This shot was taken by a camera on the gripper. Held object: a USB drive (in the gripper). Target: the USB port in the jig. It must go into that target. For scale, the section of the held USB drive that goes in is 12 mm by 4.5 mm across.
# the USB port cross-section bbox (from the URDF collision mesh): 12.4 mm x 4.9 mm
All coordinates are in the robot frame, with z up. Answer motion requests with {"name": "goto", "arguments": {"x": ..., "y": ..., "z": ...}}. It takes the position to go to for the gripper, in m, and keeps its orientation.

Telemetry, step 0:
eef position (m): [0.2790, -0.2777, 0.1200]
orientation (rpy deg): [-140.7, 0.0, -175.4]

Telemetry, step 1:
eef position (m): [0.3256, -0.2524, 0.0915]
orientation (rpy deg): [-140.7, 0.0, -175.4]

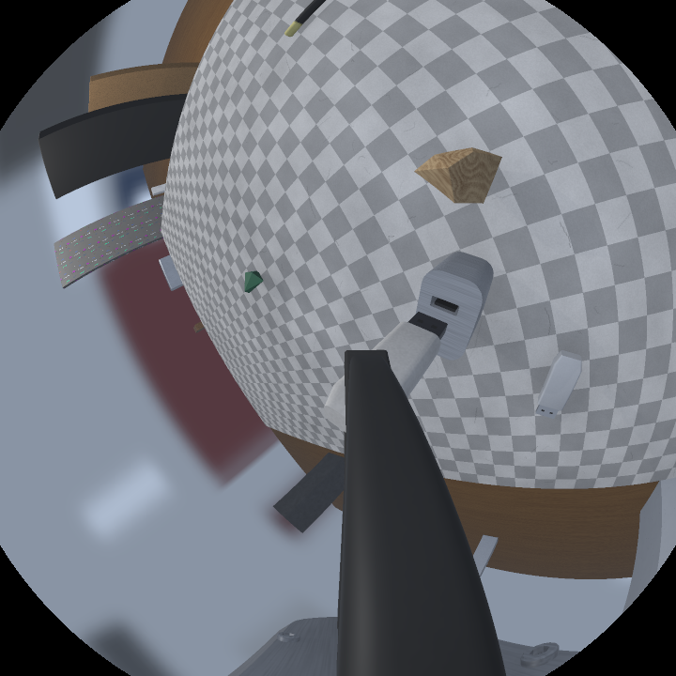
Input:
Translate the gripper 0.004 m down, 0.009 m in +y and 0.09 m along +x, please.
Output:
{"name": "goto", "arguments": {"x": 0.4156, "y": -0.2434, "z": 0.0875}}
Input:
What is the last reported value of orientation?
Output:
[-140.7, 0.0, -175.4]
